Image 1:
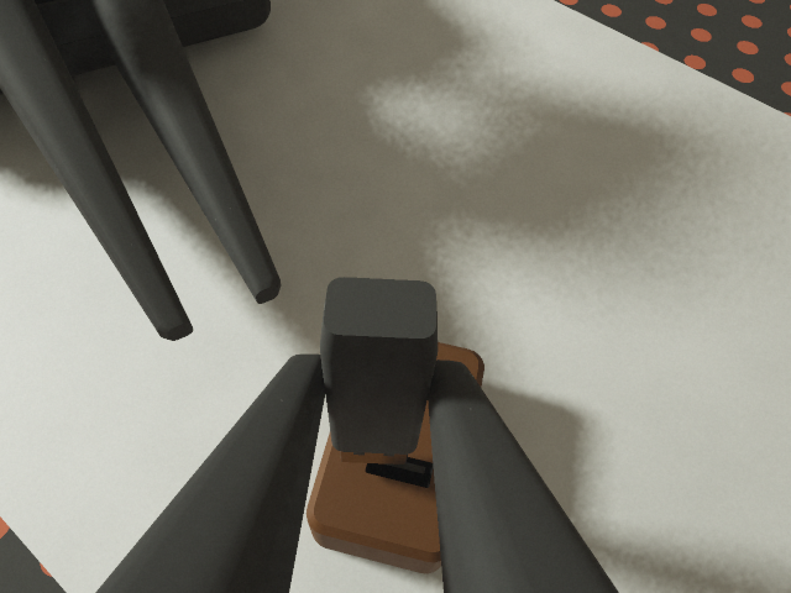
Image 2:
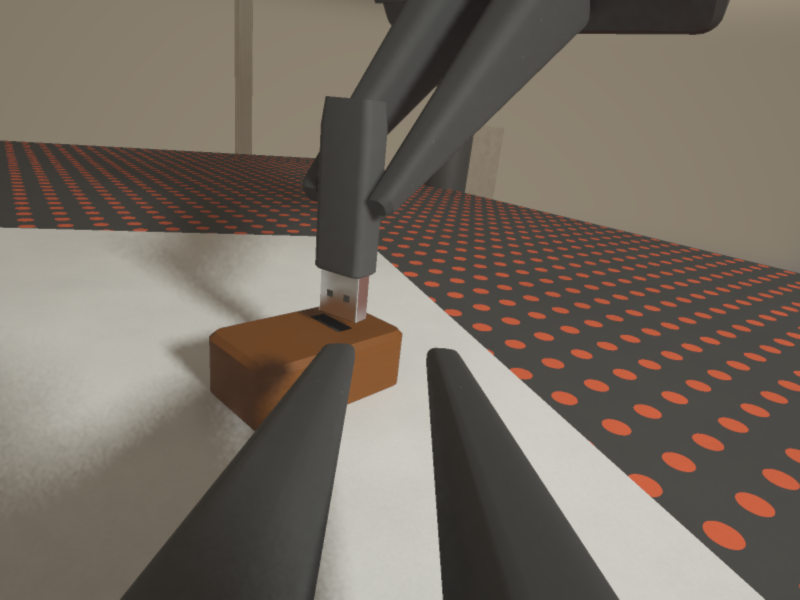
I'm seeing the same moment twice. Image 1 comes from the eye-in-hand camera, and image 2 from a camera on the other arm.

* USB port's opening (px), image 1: (399, 467)
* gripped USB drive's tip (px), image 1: (374, 451)
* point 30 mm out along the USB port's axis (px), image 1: (409, 410)
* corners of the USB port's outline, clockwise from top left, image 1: (371, 447), (434, 463), (428, 488), (364, 472)
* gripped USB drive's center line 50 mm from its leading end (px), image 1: (380, 314)
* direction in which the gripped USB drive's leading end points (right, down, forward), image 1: [-0.04, 0.53, 0.84]
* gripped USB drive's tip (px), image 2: (342, 314)
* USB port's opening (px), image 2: (330, 322)
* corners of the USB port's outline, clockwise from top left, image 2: (309, 316), (323, 313), (352, 328), (338, 332)
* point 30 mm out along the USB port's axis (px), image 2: (337, 210)
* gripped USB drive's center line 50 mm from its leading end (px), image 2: (355, 107)
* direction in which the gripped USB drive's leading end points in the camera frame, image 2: [-0.10, 0.94, 0.34]
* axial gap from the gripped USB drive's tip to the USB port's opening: 4 mm
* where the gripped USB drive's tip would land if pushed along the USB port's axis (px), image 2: (341, 329)
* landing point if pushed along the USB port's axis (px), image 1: (373, 458)
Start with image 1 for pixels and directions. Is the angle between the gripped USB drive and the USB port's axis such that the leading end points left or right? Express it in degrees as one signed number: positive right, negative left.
0
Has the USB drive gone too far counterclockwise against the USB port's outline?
Yes
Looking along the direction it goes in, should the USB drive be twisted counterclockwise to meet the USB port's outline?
No.
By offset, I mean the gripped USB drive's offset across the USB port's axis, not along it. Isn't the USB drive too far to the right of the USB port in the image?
No
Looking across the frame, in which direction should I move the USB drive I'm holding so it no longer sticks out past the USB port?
To the right.
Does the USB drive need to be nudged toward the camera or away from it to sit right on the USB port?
Toward it
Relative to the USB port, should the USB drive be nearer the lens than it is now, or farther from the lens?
Nearer
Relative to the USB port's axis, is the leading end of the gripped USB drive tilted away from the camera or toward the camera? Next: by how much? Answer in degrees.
toward, 1°
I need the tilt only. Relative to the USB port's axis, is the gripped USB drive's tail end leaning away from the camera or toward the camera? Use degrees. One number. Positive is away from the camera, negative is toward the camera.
1
